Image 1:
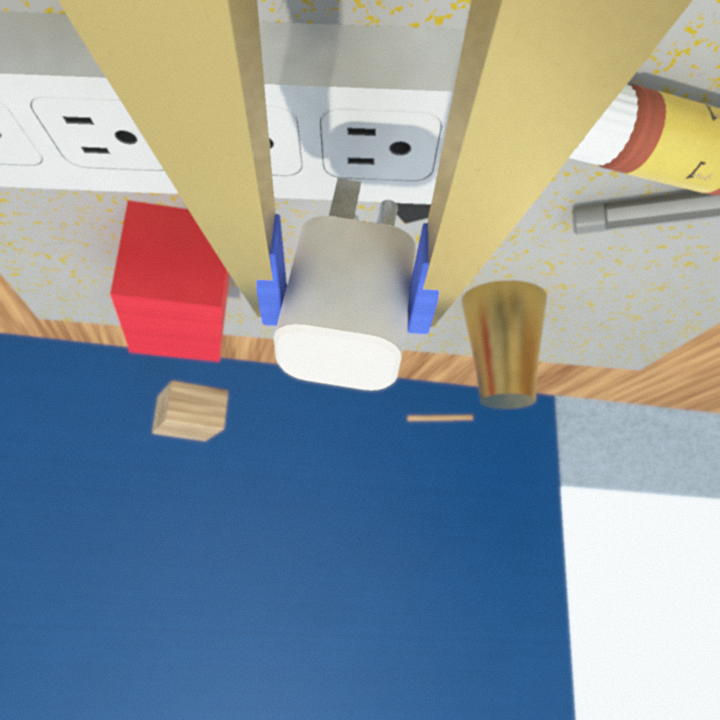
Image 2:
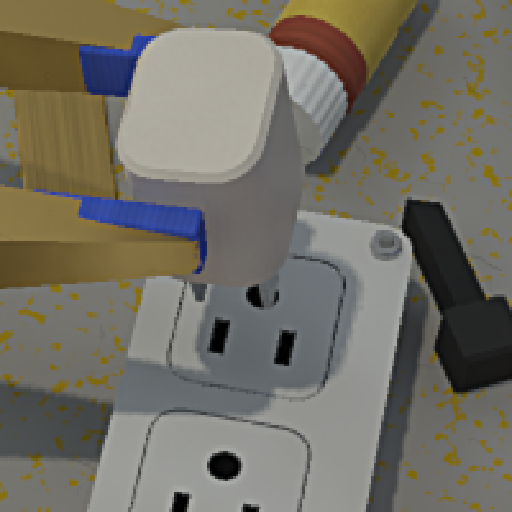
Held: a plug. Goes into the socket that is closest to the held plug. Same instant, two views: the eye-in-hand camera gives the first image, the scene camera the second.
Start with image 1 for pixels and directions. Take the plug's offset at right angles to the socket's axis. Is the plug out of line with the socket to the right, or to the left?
left

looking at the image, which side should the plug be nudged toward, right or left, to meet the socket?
right

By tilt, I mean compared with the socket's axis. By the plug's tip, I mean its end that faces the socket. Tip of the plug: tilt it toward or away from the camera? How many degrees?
Toward, 10°

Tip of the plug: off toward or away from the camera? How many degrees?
Away, 10°

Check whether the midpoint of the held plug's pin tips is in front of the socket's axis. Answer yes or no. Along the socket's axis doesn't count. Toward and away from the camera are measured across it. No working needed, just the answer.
yes

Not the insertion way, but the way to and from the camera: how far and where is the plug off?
3 mm too close to the camera
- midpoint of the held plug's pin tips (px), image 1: x=367, y=201
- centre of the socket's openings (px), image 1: x=379, y=147
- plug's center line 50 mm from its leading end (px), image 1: x=336, y=360
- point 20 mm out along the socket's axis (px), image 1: x=377, y=208
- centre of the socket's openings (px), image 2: x=257, y=319
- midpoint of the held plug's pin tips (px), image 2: x=243, y=266
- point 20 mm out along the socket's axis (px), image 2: x=263, y=257
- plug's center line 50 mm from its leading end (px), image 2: x=198, y=101
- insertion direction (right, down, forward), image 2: [0.02, 0.44, 0.90]
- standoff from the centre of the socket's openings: 20 mm
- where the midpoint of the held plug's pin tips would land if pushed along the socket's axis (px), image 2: x=237, y=328
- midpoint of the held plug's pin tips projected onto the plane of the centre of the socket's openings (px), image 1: x=369, y=139
